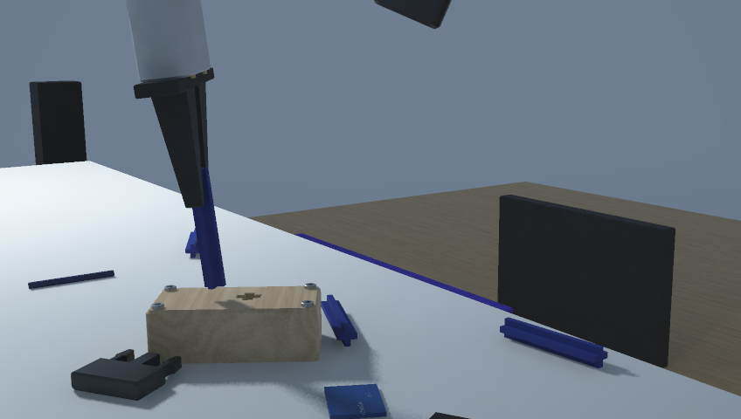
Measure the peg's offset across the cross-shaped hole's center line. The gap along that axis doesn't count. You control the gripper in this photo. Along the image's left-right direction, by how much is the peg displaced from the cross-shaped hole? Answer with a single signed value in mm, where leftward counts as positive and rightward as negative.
+16.7 mm
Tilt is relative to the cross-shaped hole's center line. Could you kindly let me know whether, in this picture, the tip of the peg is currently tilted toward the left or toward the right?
The tip is tilted toward the right.
